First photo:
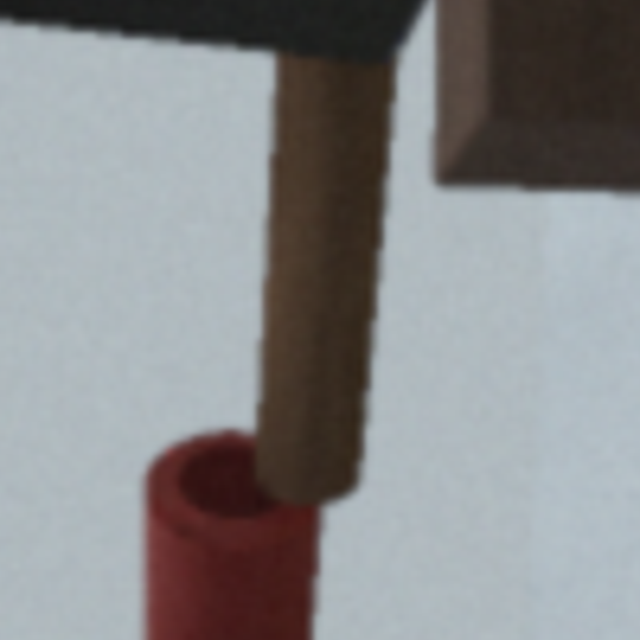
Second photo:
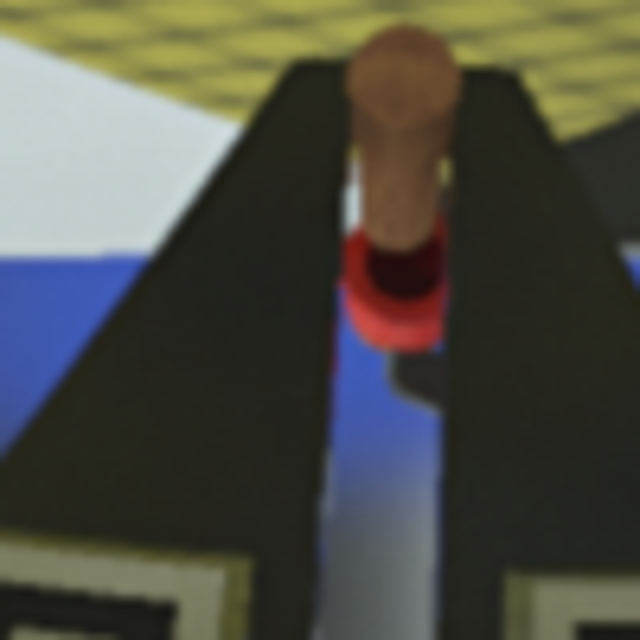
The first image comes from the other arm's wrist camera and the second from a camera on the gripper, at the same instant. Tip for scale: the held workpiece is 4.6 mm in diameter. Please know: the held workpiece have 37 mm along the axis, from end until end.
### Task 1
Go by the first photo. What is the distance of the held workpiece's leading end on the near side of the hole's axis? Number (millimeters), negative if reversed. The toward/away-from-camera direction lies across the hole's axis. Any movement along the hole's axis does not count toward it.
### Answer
-0.7
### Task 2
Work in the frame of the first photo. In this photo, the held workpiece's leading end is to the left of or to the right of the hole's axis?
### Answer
right
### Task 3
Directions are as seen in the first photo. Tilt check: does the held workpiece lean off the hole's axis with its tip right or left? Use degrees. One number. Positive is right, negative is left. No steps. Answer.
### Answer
0
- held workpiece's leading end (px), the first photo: (308, 471)
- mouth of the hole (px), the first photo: (234, 481)
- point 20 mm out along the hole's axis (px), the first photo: (252, 63)
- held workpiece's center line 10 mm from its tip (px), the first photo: (321, 278)
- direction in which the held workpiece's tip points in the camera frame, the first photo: [-0.06, 0.91, 0.41]
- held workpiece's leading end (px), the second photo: (397, 212)
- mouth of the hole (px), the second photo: (406, 263)
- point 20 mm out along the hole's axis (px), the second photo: (411, 211)
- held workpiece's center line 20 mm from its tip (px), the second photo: (400, 150)
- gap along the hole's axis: 0.2 mm
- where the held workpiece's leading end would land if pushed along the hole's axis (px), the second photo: (397, 213)
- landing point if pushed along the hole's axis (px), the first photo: (308, 473)
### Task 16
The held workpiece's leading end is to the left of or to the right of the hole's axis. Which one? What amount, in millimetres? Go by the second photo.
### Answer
0.5 mm left
